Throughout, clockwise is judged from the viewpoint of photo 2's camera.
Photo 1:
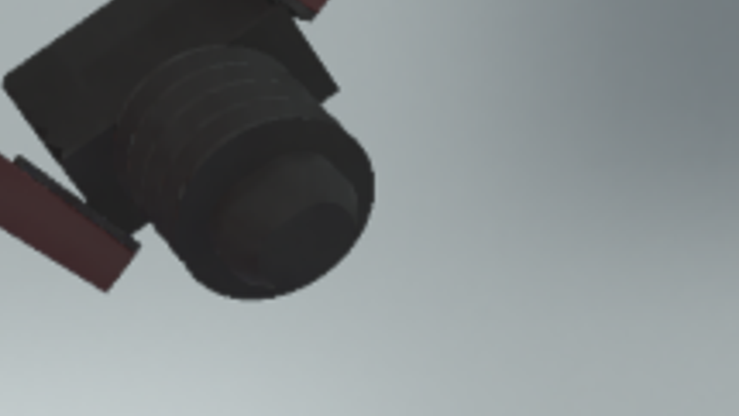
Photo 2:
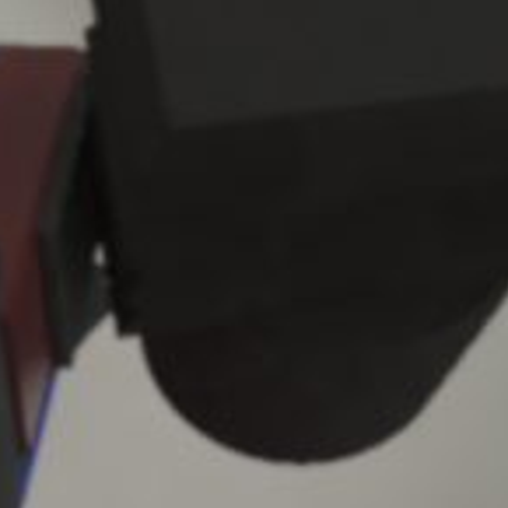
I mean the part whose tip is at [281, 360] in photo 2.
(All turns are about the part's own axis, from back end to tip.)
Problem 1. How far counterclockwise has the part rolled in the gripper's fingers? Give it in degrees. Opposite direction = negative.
16
